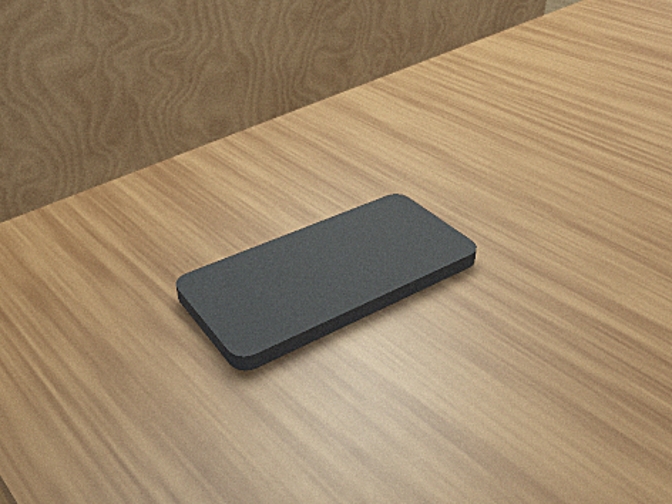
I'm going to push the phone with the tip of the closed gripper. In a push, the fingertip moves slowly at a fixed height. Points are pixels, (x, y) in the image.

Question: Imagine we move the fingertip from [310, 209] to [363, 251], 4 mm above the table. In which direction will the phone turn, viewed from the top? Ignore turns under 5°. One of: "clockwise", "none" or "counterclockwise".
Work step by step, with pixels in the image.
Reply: In the image, it goes mostly right.
The center of mass is at [330, 270].
The push's line passes above the center of mass.
Pushing right, above the center of mass, turns it clockwise.
Answer: clockwise
